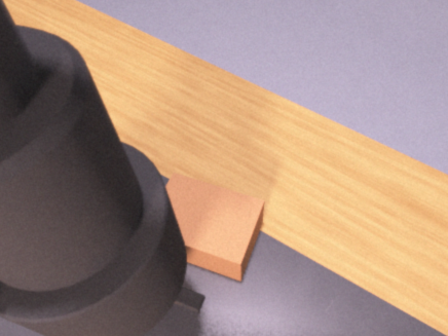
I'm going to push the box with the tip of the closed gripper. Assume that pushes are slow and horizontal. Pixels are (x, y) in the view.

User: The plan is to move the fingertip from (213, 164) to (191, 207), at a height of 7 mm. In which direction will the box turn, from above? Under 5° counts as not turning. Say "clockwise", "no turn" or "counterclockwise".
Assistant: counterclockwise
